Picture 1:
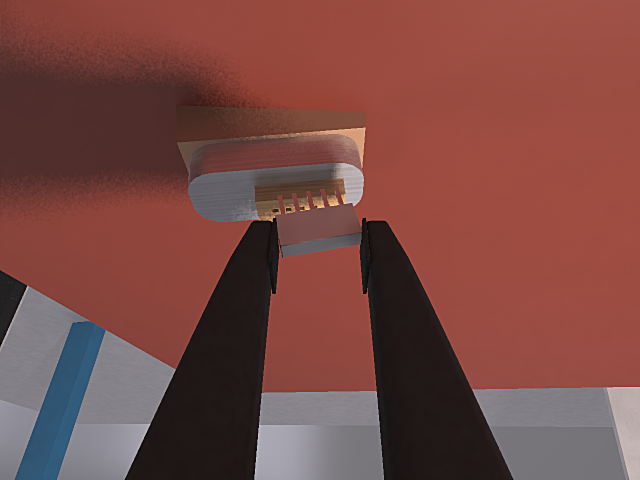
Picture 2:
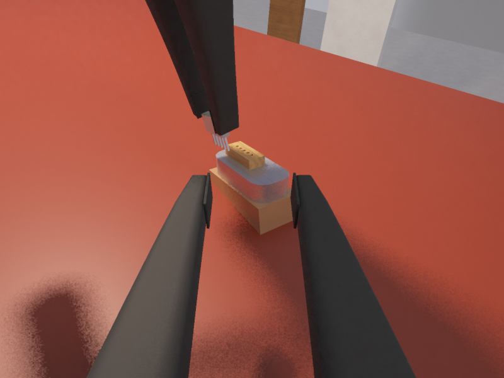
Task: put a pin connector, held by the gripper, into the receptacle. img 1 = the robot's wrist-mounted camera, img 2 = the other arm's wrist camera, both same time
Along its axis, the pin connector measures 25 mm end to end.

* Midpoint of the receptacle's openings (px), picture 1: [301, 209]
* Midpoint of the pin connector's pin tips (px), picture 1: [308, 192]
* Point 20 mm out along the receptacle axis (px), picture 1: [305, 252]
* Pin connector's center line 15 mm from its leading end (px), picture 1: [316, 222]
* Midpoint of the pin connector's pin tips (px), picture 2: [221, 147]
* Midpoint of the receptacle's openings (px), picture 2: [244, 150]
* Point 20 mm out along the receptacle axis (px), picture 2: [243, 125]
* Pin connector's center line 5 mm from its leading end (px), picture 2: [220, 141]
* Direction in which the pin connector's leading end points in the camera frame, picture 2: [0.21, 0.84, 0.50]
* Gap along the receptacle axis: 0.6 cm
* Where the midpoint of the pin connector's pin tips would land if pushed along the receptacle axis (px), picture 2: [222, 154]
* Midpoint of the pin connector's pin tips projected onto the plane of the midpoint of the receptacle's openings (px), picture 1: [306, 179]

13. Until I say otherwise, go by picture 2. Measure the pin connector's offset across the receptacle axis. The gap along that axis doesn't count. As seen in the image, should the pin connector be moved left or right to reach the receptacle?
Right

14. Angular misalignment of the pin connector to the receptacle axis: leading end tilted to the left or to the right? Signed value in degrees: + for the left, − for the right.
-11

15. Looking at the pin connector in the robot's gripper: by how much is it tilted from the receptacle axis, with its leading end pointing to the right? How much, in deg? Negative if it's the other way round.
11

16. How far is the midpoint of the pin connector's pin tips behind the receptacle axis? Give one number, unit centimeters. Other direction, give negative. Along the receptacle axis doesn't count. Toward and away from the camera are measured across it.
-0.6

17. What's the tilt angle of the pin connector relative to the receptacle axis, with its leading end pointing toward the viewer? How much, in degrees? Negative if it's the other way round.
1

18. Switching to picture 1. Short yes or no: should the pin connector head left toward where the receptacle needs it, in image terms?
Yes

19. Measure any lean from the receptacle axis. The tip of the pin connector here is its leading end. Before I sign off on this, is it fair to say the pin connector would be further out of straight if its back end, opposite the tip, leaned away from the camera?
No

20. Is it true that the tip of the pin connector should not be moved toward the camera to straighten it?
No

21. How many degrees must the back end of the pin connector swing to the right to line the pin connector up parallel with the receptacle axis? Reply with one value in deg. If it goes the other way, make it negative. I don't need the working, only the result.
-6
